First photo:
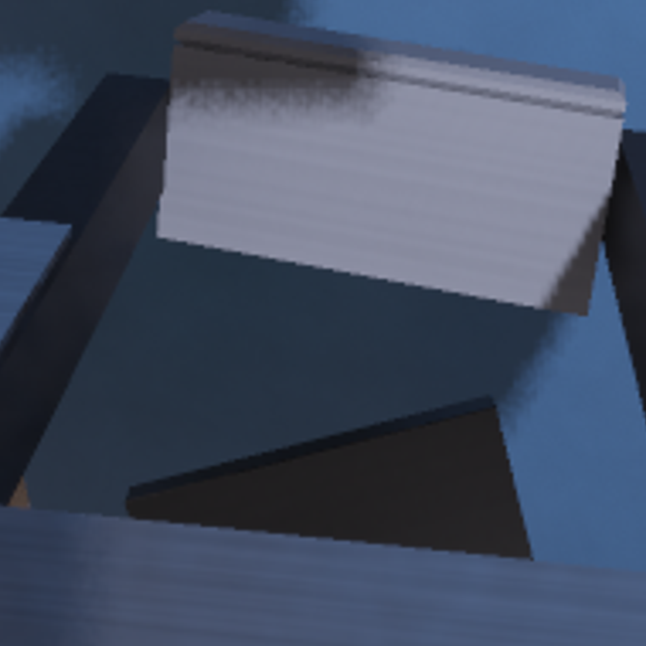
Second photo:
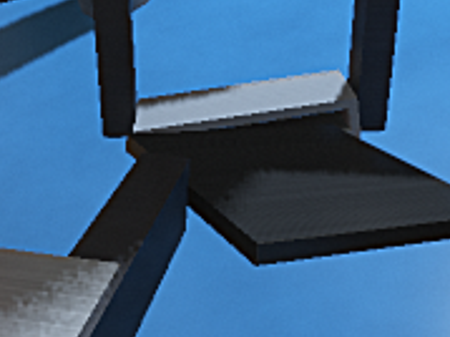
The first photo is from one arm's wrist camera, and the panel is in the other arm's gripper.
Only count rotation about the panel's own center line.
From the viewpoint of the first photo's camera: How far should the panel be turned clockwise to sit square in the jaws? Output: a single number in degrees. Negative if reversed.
-2.1
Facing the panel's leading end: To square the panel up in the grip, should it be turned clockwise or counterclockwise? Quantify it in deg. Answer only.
counterclockwise, 2.1°
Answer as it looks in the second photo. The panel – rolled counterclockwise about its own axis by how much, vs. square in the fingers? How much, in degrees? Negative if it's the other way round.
2.1
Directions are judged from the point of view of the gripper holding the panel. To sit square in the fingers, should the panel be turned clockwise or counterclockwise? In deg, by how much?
clockwise, 2.1°
